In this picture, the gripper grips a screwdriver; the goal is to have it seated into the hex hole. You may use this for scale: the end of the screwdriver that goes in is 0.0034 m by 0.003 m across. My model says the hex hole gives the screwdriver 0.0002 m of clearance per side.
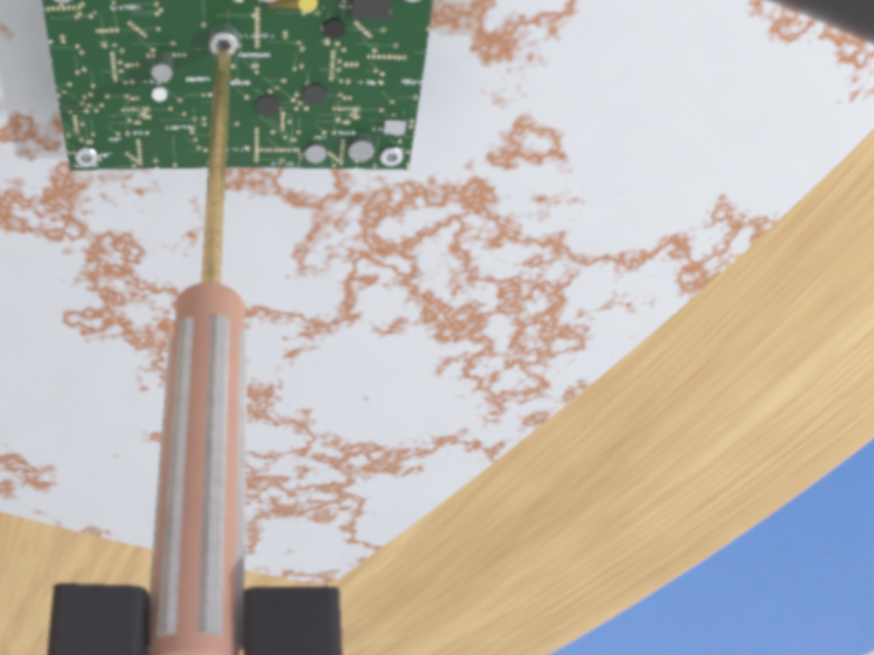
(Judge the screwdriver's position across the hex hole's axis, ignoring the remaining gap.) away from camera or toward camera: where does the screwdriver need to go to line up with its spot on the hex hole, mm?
toward camera, 2.3 mm
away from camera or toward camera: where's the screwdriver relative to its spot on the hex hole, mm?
away from camera, 2.3 mm
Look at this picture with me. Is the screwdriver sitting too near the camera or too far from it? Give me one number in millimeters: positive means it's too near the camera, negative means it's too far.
-2.3 mm
